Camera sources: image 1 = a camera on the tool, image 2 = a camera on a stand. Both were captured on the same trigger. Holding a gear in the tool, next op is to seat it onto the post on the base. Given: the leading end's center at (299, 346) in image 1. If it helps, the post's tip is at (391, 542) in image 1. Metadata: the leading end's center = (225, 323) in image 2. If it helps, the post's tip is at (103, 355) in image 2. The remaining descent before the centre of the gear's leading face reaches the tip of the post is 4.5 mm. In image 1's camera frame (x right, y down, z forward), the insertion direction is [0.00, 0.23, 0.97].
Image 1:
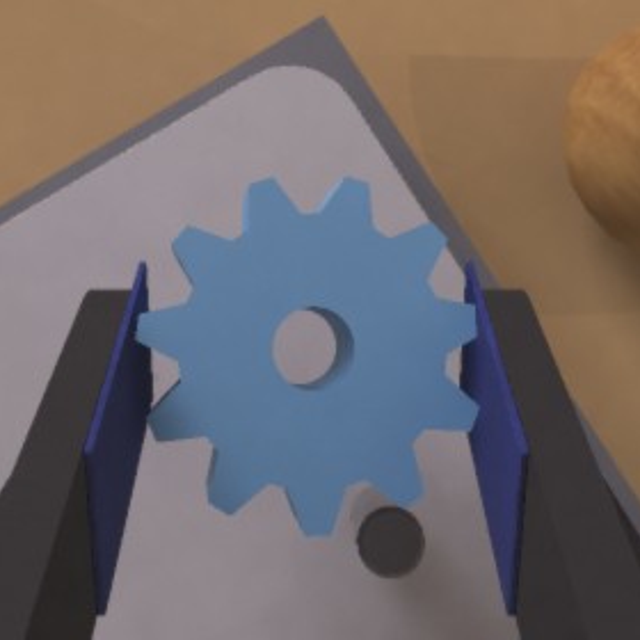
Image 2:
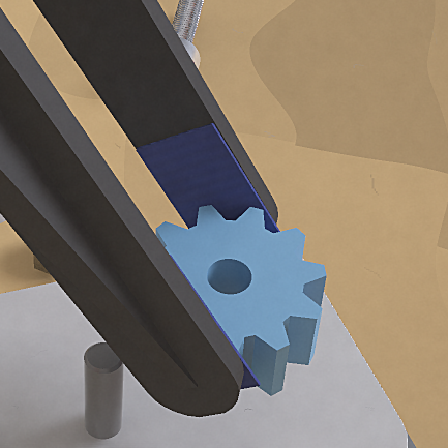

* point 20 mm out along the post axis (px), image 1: (406, 577)
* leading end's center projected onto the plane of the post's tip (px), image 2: (224, 338)

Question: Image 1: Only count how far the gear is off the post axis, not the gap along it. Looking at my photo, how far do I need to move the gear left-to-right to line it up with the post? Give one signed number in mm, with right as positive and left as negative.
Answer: +10.4 mm

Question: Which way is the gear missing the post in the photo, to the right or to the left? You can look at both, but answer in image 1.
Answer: It's missing it to the left.
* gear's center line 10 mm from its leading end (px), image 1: (308, 347)
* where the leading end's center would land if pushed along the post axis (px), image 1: (299, 346)
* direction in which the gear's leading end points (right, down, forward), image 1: [-0.10, 0.21, 0.97]
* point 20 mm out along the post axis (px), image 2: (104, 284)

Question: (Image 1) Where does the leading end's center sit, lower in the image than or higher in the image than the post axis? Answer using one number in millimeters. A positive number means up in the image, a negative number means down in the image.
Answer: 21.8

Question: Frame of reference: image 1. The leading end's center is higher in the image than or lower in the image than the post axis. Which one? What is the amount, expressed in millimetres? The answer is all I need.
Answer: higher, 21.8 mm
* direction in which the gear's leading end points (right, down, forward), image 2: [0.01, 0.69, 0.72]

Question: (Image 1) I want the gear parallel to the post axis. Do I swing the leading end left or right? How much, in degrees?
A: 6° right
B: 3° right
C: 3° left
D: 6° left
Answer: A

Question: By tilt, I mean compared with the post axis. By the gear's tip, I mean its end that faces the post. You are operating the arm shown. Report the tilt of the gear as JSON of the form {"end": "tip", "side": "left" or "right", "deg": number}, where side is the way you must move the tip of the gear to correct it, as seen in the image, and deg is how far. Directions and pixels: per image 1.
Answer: {"end": "tip", "side": "right", "deg": 6}
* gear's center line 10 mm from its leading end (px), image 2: (228, 292)
